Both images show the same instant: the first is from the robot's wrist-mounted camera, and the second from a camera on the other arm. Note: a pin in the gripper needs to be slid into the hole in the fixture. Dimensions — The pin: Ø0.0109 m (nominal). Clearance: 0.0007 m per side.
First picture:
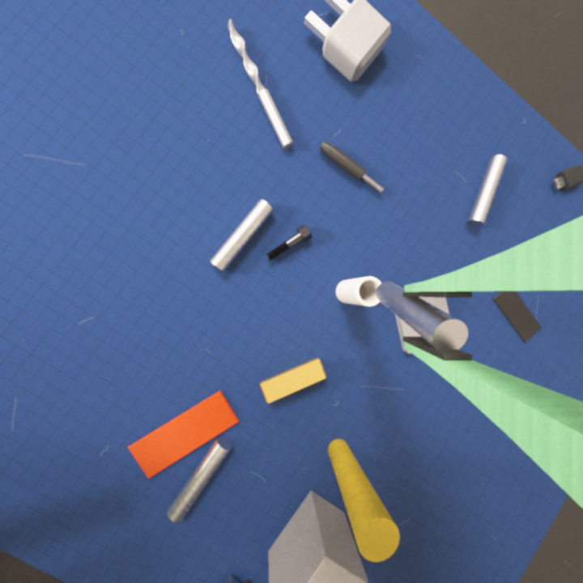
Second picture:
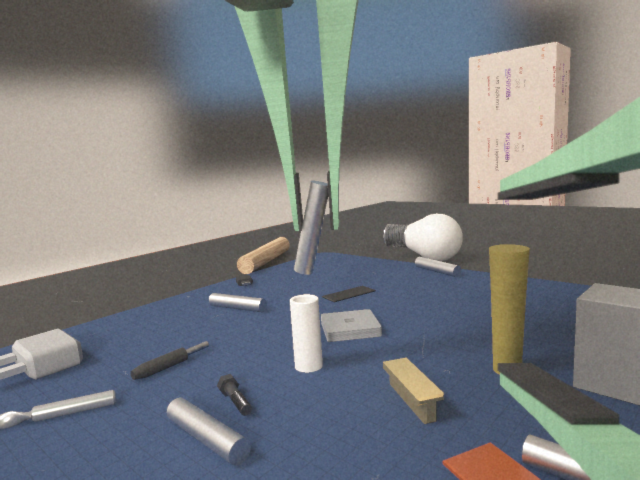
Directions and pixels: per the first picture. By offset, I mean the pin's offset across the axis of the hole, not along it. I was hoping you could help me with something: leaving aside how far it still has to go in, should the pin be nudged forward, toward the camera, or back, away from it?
forward
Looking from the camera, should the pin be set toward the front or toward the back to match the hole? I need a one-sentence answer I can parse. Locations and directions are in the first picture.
It should be set toward the front.
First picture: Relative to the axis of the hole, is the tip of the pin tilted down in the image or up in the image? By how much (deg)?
15° up
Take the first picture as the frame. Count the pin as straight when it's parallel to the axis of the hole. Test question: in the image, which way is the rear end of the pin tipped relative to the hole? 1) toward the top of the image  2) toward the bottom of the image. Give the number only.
2
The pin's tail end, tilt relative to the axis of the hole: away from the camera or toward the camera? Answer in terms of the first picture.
Toward
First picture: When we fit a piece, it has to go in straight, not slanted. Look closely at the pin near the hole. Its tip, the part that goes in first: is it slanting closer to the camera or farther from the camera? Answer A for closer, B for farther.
B
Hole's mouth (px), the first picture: [370, 291]
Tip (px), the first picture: [386, 292]
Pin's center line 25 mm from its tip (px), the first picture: [410, 308]
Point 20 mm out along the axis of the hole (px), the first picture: [386, 291]
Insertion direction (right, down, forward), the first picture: [-0.13, 0.00, 0.99]
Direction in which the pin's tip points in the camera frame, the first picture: [-0.07, -0.26, 0.96]
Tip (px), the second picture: [303, 270]
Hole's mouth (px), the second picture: [304, 298]
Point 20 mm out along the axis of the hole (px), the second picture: [301, 264]
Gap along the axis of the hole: 16 mm
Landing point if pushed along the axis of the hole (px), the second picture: [305, 297]
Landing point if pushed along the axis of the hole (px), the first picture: [373, 292]
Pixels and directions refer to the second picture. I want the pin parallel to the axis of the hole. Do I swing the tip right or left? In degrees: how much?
14° right
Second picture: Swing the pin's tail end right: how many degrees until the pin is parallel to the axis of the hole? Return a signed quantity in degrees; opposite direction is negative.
-14
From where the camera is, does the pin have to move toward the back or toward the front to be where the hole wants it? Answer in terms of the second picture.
front
